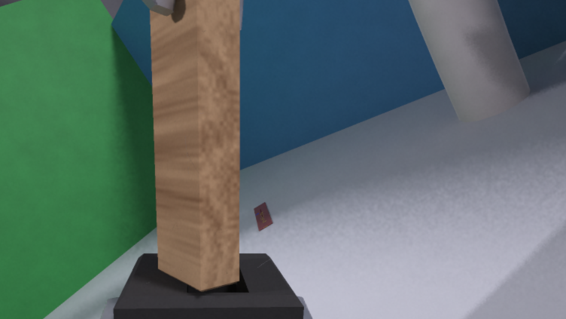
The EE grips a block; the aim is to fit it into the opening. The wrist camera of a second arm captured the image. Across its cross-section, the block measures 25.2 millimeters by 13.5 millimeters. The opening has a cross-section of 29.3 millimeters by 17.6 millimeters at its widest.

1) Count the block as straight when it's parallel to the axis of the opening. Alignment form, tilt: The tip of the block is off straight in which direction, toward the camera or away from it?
The tip is off straight by 2° toward the camera.

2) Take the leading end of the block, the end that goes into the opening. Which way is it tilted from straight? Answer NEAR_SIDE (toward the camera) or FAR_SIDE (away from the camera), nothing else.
NEAR_SIDE

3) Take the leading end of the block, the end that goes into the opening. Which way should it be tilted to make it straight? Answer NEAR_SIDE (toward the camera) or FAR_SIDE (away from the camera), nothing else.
FAR_SIDE

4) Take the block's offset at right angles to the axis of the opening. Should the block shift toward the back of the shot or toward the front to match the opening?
Toward the back

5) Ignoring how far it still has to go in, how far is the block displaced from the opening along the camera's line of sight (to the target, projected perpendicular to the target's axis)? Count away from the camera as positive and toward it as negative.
-3.9 mm

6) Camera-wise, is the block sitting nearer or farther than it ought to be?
nearer

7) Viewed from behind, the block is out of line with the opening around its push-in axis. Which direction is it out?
Counterclockwise

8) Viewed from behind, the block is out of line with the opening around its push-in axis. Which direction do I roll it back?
Clockwise

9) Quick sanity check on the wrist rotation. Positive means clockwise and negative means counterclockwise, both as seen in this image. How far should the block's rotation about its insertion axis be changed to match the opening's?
32°

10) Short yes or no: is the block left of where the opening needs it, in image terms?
Yes
